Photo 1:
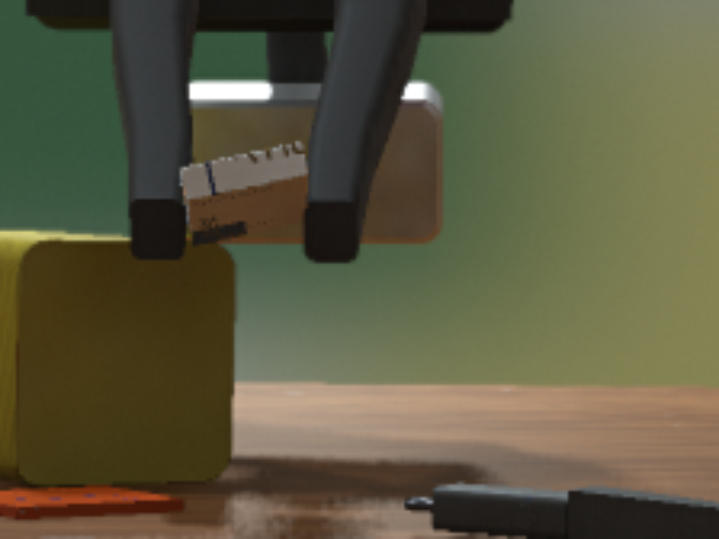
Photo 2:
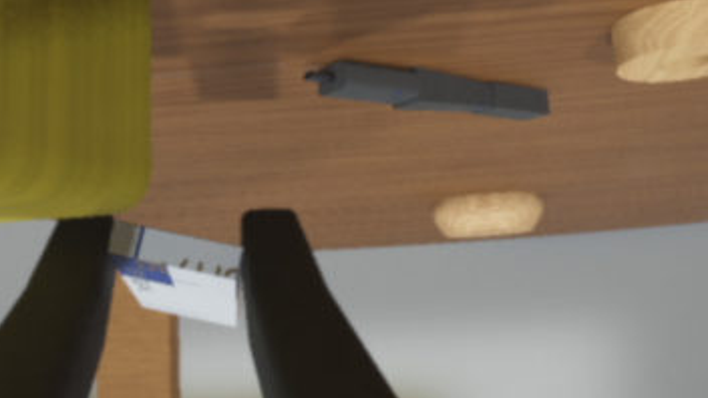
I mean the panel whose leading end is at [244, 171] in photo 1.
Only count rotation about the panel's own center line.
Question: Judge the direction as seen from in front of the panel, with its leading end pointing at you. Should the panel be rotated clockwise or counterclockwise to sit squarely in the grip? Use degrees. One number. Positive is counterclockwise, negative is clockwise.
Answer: -13
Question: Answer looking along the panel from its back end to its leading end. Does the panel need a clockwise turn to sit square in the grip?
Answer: no
